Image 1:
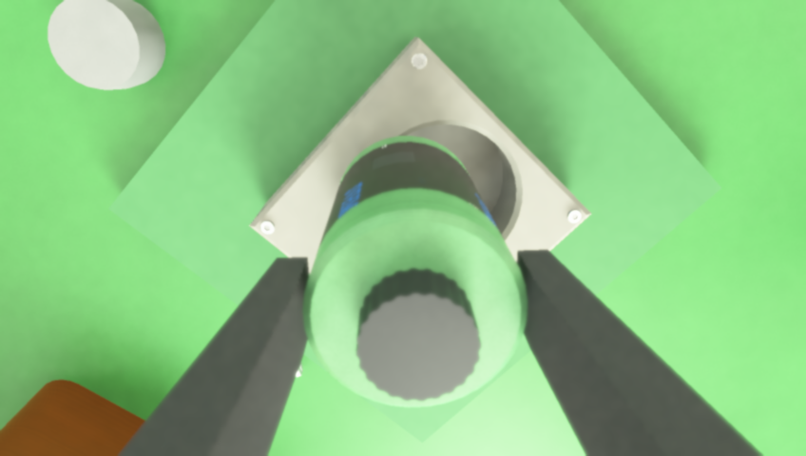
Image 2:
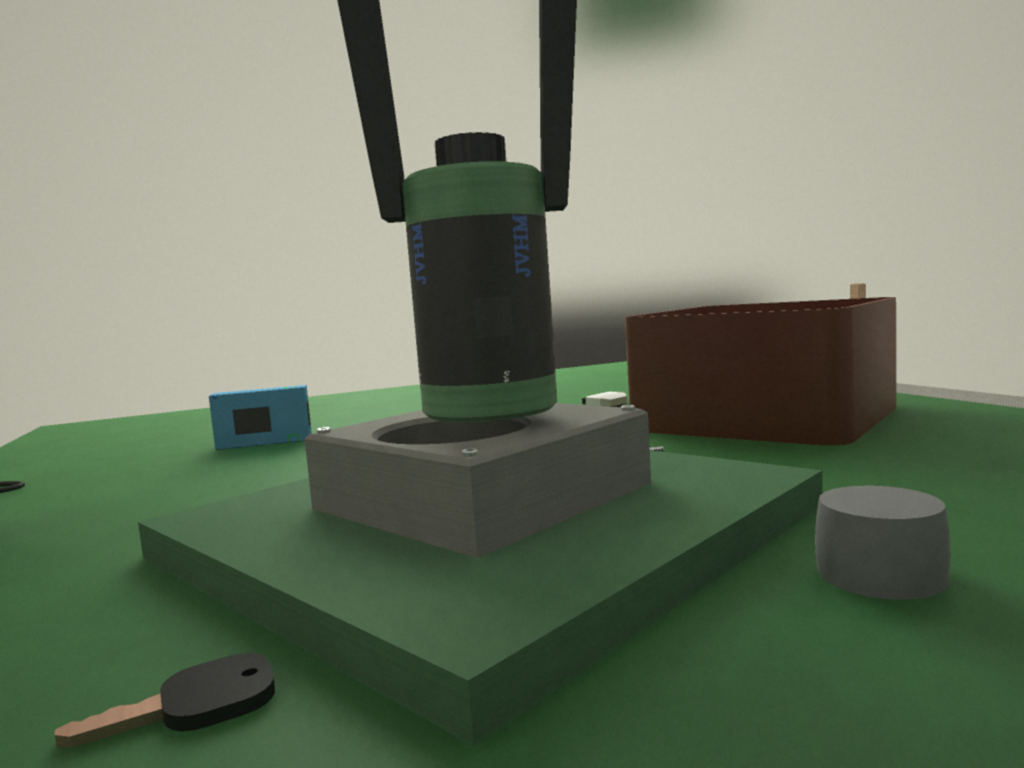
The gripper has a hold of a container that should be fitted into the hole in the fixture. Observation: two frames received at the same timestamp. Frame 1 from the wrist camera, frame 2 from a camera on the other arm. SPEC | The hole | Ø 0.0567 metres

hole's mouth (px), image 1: x=444, y=198
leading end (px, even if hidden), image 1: x=405, y=202
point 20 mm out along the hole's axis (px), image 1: x=449, y=215
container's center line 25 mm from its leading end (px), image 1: x=407, y=225
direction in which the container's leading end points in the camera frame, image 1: [-0.03, -0.35, 0.94]
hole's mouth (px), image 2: x=451, y=427
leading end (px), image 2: x=490, y=410
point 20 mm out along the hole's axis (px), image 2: x=447, y=374
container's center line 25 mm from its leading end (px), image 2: x=485, y=344
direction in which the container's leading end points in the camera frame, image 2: [0.07, 0.99, 0.12]
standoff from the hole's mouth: 5 mm
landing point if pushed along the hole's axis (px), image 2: x=491, y=424
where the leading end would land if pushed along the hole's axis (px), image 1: x=405, y=198
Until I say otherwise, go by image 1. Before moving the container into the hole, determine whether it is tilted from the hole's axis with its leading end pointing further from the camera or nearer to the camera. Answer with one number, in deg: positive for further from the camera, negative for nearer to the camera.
0
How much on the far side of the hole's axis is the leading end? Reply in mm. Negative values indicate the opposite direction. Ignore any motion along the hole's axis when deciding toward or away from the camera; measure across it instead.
-3
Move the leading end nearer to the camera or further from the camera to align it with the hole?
further
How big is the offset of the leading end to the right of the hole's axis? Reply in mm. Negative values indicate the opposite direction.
-15
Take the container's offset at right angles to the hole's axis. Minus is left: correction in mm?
15 mm
